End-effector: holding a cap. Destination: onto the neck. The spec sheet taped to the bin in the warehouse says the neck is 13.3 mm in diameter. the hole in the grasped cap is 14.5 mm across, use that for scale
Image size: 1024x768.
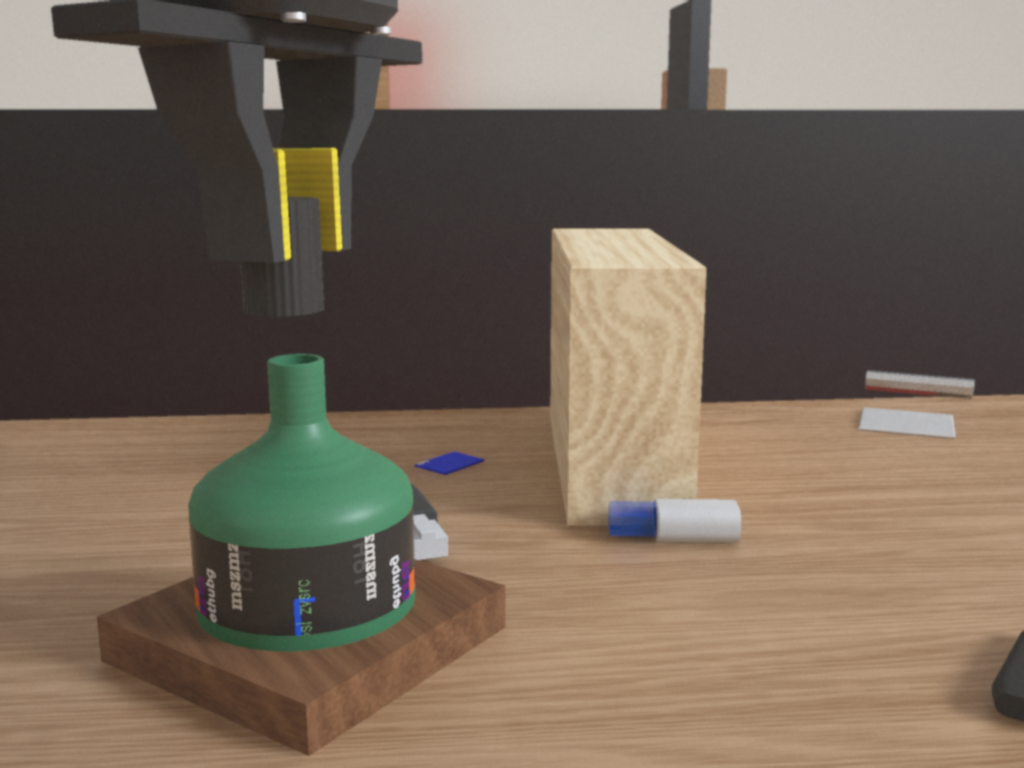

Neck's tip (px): [295, 359]
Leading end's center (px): [284, 309]
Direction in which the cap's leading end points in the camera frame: [0.00, 0.97, 0.23]
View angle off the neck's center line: 78°
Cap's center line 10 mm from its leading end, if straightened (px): [281, 268]
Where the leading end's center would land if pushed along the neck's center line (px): [286, 358]

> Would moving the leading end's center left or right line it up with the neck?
Right

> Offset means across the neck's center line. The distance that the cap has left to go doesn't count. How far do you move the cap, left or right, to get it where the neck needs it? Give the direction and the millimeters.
2.1 mm right

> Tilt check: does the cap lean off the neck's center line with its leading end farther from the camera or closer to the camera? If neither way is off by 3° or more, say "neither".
neither

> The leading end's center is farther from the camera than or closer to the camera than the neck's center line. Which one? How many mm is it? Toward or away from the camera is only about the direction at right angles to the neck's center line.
1.6 mm farther

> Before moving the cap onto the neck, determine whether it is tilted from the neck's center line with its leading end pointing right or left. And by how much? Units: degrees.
0°
